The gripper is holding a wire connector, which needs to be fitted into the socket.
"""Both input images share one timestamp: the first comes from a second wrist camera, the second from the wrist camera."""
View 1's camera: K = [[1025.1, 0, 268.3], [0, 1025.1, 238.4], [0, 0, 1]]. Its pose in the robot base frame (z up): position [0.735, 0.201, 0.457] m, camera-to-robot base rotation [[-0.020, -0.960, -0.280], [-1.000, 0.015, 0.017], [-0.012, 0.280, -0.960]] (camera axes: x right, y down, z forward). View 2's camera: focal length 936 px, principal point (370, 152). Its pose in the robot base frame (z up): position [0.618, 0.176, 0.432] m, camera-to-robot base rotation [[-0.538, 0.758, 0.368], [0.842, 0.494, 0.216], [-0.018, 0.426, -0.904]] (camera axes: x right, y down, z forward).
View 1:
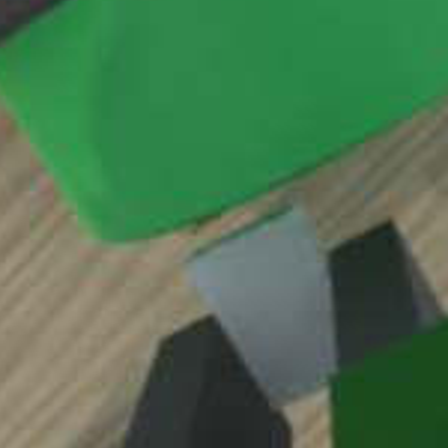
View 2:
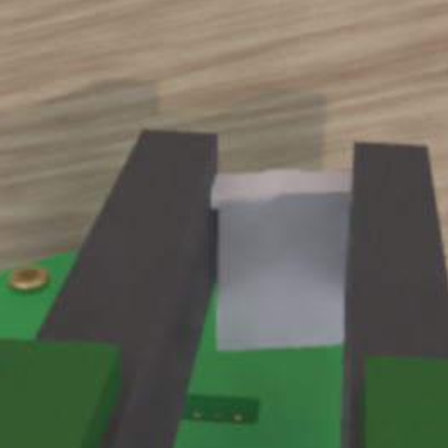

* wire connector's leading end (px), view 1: (239, 231)
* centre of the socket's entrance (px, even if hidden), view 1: (273, 133)
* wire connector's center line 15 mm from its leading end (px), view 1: (292, 319)
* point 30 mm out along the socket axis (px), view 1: (381, 320)
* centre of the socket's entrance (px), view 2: (197, 407)
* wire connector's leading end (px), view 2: (279, 337)
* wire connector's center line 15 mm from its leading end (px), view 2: (282, 249)
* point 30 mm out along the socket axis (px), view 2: (194, 230)
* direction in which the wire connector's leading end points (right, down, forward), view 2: [-0.07, 0.90, 0.43]
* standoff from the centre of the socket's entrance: 10.4 mm
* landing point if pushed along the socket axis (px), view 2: (277, 393)
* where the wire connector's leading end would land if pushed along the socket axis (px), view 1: (201, 168)

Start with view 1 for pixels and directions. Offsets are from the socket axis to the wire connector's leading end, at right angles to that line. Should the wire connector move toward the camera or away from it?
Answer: toward

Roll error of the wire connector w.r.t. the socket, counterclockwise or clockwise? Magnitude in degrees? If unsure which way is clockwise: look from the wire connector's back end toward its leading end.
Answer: 11 degrees counterclockwise

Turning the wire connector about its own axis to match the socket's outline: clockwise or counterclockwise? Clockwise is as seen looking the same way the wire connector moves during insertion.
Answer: clockwise

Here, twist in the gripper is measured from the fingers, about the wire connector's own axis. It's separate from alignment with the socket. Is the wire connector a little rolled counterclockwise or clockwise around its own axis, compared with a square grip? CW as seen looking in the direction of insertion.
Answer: counterclockwise

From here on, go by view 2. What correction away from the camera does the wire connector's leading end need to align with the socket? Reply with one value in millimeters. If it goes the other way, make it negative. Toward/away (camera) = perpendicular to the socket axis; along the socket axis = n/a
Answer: -2.6
